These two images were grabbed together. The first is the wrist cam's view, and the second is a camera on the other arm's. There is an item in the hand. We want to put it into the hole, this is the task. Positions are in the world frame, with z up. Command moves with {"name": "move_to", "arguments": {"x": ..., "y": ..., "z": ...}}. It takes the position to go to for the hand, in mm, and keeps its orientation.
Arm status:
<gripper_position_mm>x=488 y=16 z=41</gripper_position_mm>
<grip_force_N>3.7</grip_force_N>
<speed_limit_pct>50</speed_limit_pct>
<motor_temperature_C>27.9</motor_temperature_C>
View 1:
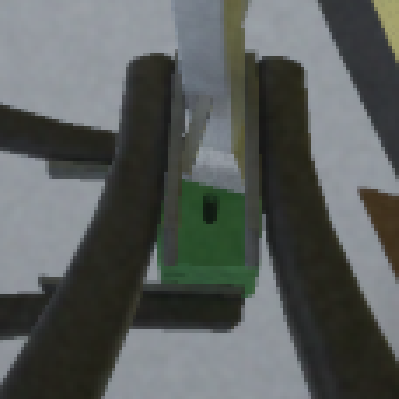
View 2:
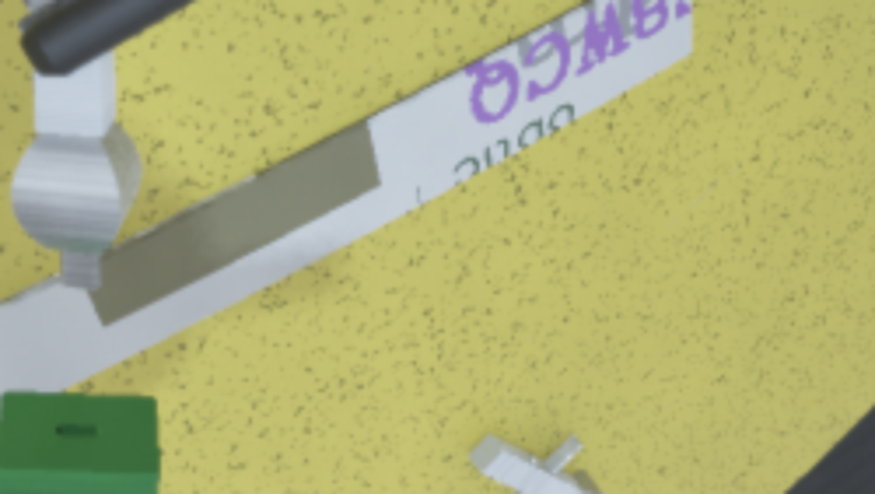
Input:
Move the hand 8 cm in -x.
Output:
{"name": "move_to", "arguments": {"x": 408, "y": 16, "z": 41}}
